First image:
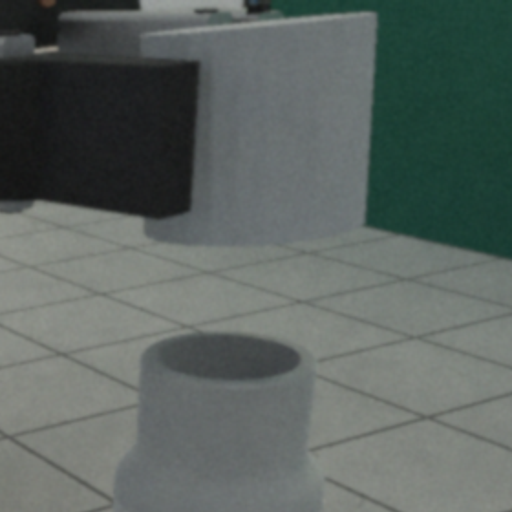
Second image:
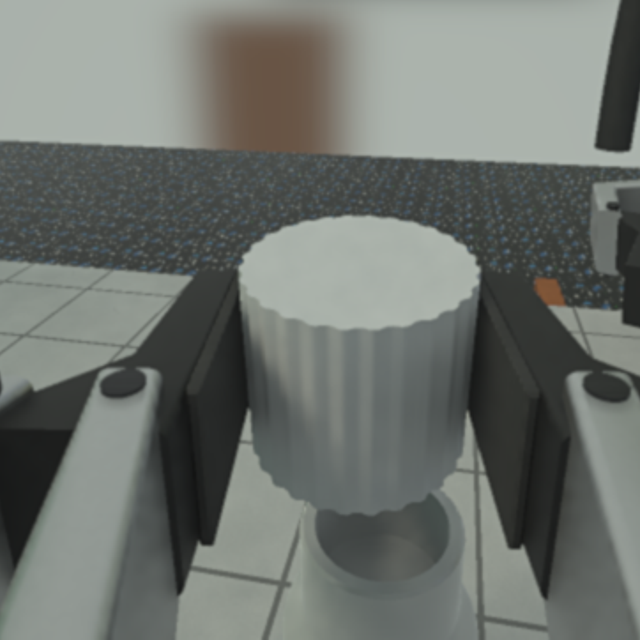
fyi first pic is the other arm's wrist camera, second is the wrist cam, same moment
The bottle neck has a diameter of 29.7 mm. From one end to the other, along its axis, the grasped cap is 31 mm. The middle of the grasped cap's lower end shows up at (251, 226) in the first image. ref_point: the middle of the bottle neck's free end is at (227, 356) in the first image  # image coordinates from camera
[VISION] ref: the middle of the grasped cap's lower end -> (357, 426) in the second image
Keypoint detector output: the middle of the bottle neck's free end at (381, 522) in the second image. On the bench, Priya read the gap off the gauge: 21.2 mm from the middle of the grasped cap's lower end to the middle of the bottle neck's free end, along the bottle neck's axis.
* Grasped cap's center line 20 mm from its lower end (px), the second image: (358, 325)
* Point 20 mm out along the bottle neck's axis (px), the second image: (384, 429)
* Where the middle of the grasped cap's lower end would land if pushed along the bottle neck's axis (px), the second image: (356, 525)
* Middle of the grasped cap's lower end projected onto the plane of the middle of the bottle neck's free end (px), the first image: (241, 349)
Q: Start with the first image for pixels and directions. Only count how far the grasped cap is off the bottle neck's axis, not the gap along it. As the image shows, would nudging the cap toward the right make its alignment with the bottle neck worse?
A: Yes
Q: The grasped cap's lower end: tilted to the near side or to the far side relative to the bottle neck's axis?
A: Near side
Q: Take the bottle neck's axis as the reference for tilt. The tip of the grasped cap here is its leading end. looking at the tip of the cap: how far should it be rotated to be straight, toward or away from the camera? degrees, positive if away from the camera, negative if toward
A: +3°
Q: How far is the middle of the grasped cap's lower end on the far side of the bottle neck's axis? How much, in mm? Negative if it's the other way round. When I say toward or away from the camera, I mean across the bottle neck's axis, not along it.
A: 4.1
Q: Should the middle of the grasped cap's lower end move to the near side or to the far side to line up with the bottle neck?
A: Near side
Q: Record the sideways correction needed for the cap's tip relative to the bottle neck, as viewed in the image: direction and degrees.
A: Left, 3°
